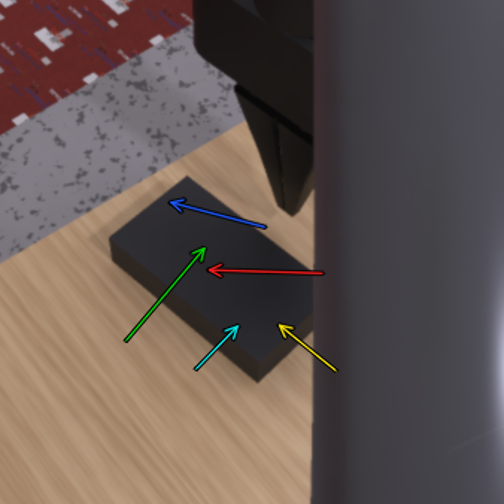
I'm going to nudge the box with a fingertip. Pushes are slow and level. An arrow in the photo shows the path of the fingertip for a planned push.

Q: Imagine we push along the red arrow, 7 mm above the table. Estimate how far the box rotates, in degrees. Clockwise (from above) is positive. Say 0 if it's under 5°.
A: 0
